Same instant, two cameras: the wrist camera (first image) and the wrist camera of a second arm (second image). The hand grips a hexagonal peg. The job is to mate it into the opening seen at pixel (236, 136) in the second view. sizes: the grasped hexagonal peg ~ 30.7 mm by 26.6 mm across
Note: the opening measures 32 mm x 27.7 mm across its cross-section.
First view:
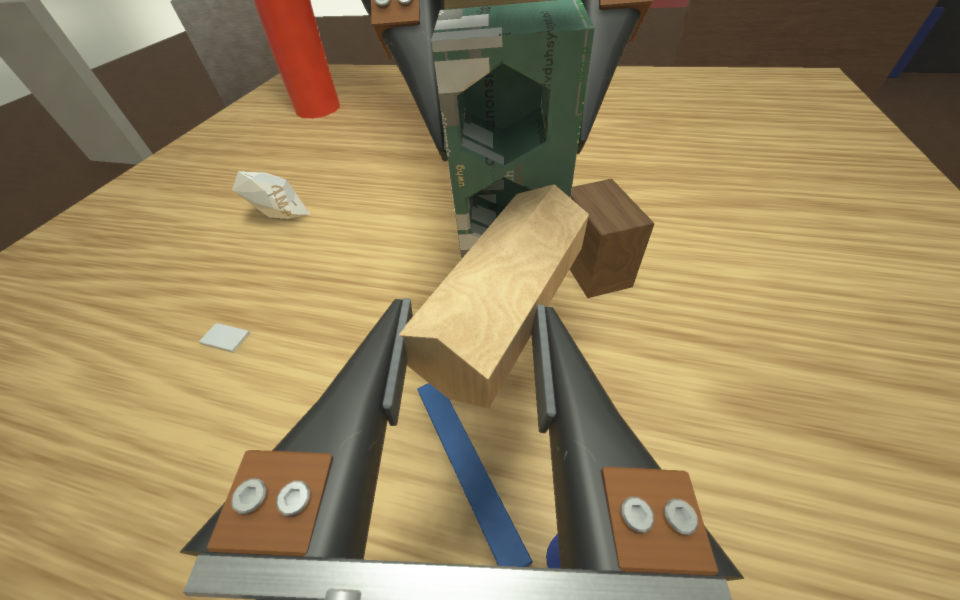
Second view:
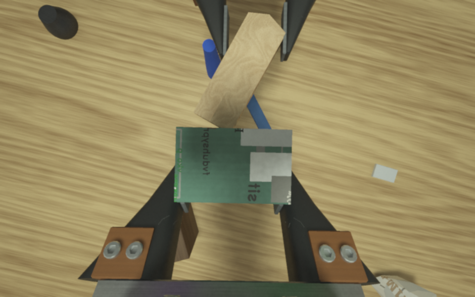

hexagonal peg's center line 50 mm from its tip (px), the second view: (250, 57)
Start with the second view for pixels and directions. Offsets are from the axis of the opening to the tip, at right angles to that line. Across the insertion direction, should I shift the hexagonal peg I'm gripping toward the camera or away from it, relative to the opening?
I should shift it away from the camera.
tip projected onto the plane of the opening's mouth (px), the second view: (212, 136)
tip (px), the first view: (549, 221)
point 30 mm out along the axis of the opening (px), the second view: (237, 93)
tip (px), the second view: (213, 123)
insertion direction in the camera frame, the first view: [0.04, -0.77, 0.64]
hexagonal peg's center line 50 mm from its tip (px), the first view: (481, 317)
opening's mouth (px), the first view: (505, 215)
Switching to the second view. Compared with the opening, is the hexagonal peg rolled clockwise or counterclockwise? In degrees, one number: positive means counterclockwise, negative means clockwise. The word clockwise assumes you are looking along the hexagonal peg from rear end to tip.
-1
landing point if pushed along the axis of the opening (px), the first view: (547, 207)
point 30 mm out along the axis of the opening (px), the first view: (506, 272)
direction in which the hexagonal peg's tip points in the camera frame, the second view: [-0.49, 0.87, 0.03]
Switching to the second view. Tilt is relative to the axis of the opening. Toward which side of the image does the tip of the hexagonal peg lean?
Left
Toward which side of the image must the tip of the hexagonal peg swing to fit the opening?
Right
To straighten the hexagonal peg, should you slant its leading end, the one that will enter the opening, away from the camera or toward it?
toward
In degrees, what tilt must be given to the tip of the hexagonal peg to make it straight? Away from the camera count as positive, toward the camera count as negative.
-4°
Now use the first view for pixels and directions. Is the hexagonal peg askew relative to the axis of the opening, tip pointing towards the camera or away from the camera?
away
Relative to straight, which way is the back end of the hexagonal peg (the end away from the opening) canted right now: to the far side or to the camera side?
Camera side
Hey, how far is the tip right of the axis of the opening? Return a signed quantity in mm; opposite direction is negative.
16.0
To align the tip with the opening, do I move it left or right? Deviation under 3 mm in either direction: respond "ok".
left
